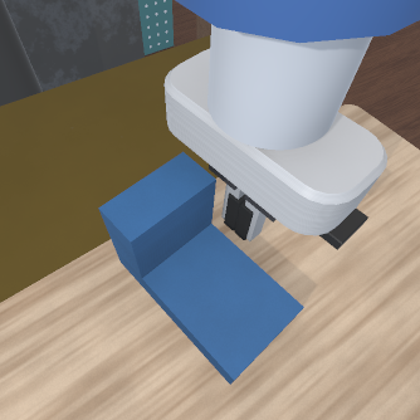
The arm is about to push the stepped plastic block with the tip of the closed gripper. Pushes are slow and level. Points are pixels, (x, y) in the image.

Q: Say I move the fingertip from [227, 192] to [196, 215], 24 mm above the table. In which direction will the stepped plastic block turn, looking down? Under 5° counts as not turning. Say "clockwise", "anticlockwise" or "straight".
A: anticlockwise

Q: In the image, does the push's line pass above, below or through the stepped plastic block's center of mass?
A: Above it

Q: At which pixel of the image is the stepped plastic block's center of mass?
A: [189, 259]

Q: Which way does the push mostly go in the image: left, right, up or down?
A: left
